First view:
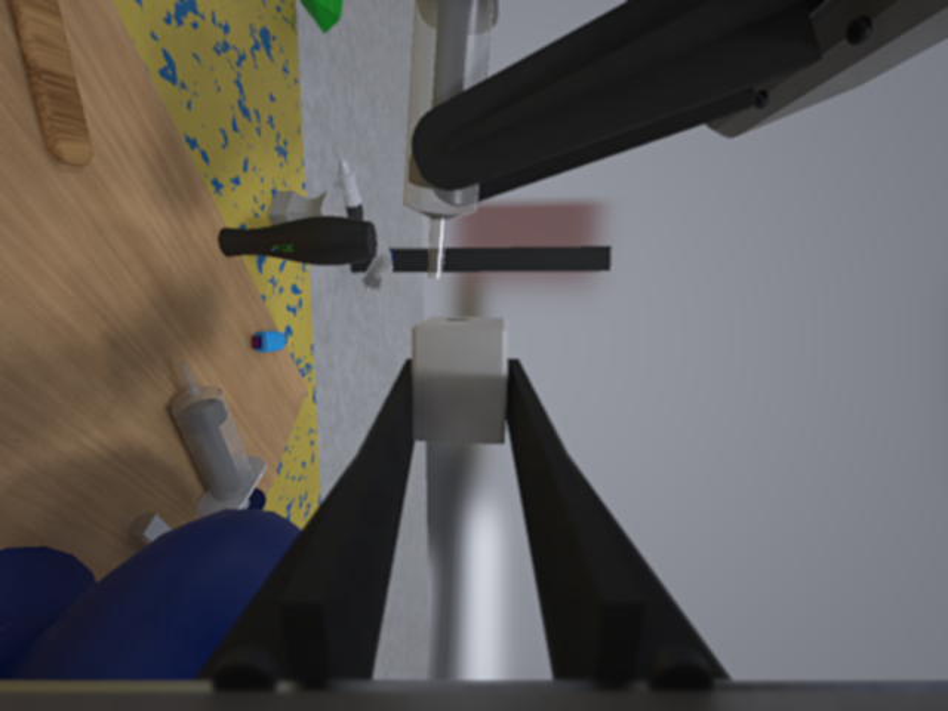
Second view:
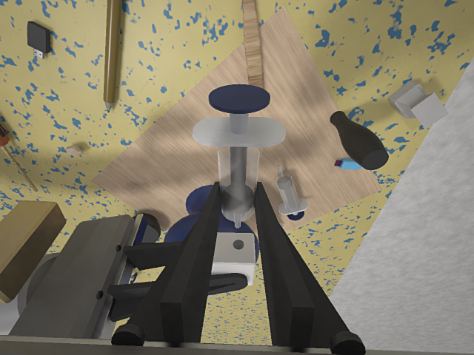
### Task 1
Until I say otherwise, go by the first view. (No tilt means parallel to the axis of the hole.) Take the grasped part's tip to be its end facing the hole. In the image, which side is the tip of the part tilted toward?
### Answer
Left
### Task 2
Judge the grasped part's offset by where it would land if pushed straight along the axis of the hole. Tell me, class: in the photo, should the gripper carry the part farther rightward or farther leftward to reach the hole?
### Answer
It should carry it farther rightward.
